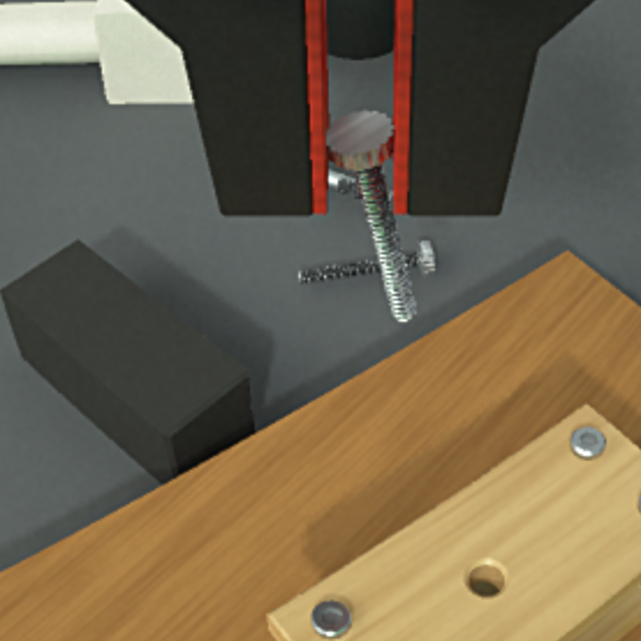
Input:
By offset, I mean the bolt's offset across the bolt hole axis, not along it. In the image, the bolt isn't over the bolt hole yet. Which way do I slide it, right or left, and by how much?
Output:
Right, 12.6 mm

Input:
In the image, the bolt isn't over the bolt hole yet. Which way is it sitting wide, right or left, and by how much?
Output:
Left, 12.6 mm

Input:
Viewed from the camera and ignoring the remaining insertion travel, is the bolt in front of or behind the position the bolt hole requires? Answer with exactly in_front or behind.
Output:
behind

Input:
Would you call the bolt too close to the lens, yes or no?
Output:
No

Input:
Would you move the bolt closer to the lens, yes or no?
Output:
Yes

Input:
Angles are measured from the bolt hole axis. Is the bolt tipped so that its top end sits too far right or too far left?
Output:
left
